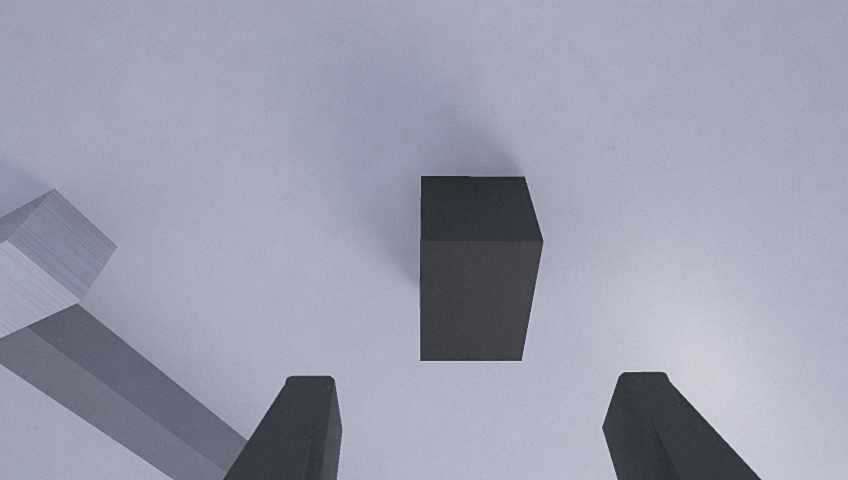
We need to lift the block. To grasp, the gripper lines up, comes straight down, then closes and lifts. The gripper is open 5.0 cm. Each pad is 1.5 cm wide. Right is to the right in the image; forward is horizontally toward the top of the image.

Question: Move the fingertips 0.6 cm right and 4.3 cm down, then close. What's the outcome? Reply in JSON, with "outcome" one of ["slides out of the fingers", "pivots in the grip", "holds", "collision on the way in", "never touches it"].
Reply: {"outcome": "holds"}

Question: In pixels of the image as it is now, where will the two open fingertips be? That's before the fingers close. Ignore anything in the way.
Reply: (384, 255) and (587, 253)
